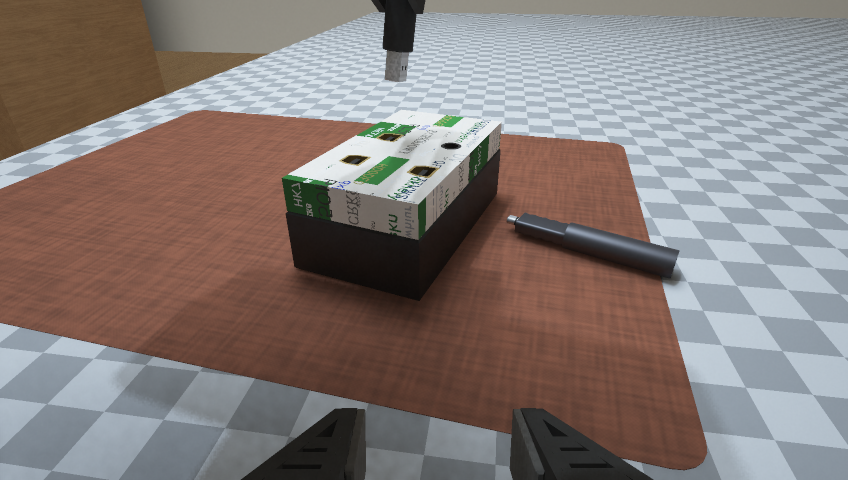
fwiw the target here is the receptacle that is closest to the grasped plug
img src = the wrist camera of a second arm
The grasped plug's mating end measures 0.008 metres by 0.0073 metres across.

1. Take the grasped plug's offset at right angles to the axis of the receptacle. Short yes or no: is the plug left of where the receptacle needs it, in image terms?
No

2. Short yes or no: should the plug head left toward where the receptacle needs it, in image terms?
Yes

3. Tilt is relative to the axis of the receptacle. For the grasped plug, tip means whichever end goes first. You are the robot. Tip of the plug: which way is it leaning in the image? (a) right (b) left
b

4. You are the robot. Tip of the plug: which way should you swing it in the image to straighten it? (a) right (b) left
a

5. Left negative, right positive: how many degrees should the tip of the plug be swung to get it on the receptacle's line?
7°

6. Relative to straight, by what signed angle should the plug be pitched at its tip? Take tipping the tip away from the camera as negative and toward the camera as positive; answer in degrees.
-6°
